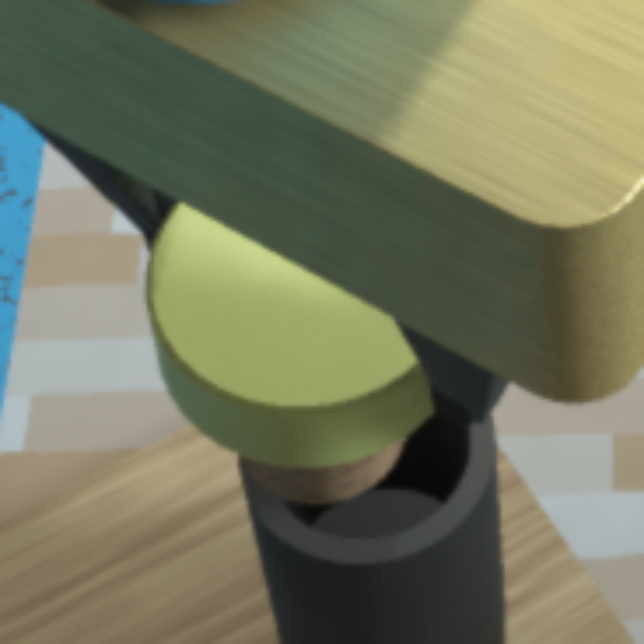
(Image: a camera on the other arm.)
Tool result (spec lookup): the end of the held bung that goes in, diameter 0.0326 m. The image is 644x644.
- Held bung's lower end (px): (320, 426)
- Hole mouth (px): (367, 444)
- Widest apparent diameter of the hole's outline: 209 px
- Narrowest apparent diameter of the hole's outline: 181 px
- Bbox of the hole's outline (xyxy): [263, 355, 470, 539]
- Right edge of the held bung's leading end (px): (404, 412)
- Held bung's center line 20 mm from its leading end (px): (315, 361)
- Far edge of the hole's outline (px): (352, 357)
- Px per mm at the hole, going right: 6.4
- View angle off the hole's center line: 30.2 deg
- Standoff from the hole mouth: 2.9 mm
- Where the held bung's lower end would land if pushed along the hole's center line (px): (322, 435)
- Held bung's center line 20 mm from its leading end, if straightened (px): (308, 358)
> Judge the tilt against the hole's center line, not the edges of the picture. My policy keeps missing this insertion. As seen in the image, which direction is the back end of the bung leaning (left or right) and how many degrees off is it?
Right, 2.4 degrees
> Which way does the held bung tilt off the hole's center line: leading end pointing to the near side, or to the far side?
Far side
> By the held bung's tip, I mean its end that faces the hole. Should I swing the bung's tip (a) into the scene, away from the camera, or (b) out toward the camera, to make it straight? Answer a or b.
b
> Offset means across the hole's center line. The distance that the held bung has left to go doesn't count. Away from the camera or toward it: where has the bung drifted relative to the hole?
Away from it
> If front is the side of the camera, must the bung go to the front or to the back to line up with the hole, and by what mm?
To the front, 3.1 mm.
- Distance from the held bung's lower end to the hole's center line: 7.4 mm
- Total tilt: 3.2 deg
